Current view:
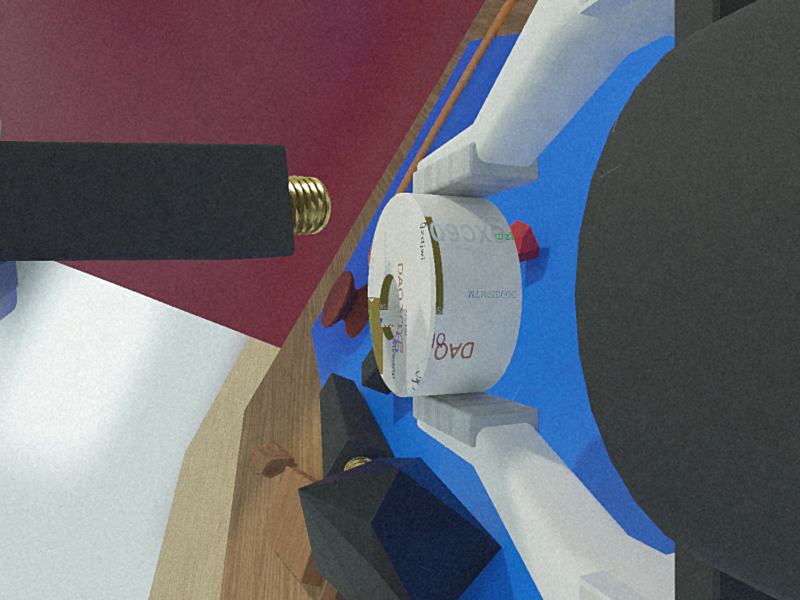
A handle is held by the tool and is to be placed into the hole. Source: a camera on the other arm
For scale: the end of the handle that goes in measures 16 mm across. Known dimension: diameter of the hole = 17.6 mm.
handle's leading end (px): (313, 205)
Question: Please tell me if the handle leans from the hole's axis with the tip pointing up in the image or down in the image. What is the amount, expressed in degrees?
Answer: 5° up
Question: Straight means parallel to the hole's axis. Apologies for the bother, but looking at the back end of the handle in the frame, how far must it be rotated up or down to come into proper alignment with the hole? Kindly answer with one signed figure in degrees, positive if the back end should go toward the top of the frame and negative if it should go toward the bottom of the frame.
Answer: +5°
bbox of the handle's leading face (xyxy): [296, 179, 330, 232]
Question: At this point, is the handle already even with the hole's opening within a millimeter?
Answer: no
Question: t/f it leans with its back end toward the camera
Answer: true
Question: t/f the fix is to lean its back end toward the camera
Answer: false
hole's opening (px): (389, 307)
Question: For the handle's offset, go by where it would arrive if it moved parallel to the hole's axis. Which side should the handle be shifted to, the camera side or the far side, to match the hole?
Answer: The camera side, 15.4 mm.
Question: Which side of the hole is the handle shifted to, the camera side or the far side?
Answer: The far side, 15.4 mm.
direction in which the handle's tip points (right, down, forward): [0.65, -0.12, 0.75]
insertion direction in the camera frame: [0.95, 0.00, 0.32]
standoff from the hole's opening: 17.8 mm
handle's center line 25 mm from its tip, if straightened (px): (217, 200)
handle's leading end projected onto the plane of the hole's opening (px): (374, 209)
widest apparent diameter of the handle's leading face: 53 px
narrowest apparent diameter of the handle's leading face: 34 px
